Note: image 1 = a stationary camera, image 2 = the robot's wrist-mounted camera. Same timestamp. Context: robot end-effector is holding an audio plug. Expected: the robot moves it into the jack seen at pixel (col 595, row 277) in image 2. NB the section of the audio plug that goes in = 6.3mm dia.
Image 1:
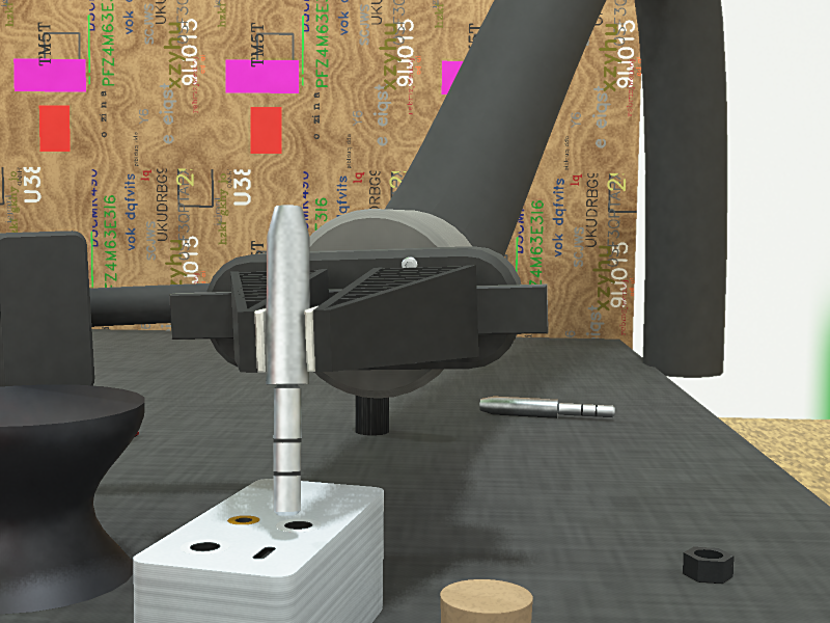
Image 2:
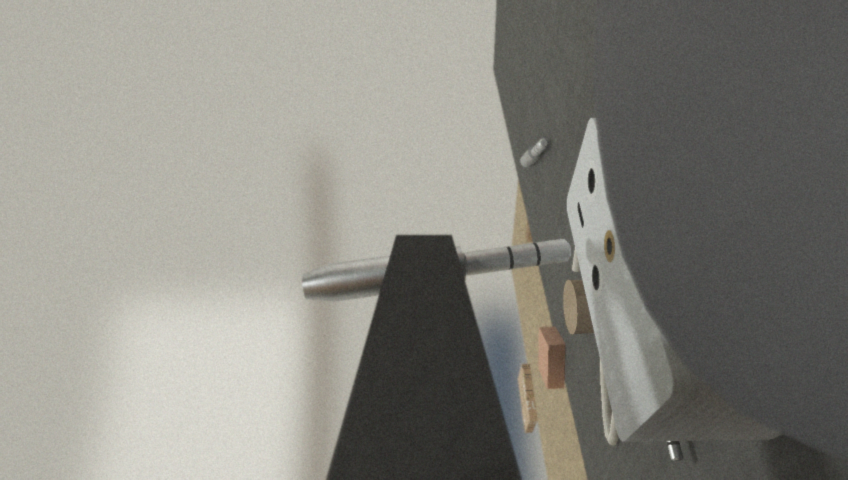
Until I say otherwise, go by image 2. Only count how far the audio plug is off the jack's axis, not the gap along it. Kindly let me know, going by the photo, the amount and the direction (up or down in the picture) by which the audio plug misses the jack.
Up, 8 mm

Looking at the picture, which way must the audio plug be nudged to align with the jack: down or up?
Down

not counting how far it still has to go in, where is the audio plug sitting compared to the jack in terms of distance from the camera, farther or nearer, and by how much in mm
farther, 6 mm

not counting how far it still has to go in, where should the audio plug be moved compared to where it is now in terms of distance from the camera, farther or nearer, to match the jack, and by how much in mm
nearer, 6 mm

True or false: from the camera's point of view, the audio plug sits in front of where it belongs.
False

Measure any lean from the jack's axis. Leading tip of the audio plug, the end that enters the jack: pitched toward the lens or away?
Away

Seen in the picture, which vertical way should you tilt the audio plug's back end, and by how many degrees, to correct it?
Up, 6°
